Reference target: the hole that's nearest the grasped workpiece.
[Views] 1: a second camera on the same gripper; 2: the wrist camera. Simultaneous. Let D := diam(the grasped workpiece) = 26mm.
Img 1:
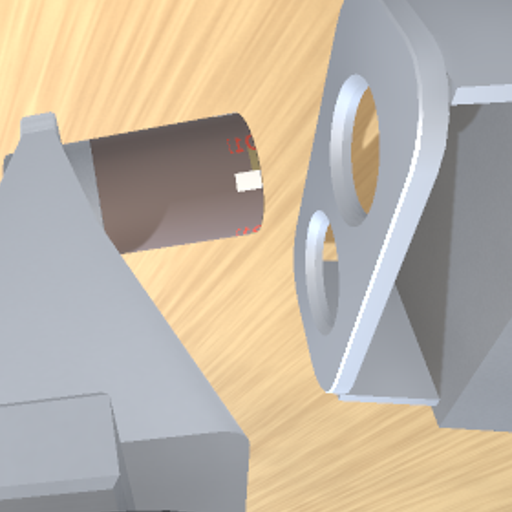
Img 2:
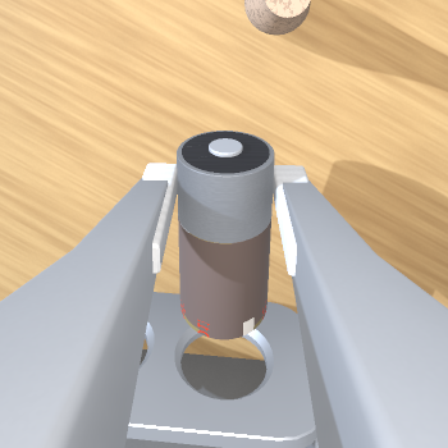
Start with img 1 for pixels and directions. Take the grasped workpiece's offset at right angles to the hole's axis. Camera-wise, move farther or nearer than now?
Farther
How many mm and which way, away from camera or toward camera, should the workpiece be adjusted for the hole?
2.6 mm away from the camera.
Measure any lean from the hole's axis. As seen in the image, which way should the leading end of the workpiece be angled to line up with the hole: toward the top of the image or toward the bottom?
bottom
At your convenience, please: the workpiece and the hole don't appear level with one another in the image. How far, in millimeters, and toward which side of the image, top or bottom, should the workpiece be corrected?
Toward the top, 3.6 mm
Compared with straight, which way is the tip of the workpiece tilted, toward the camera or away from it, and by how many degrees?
Away from the camera, 6°
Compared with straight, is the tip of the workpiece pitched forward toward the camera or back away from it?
The tip is pitched back away from the camera.
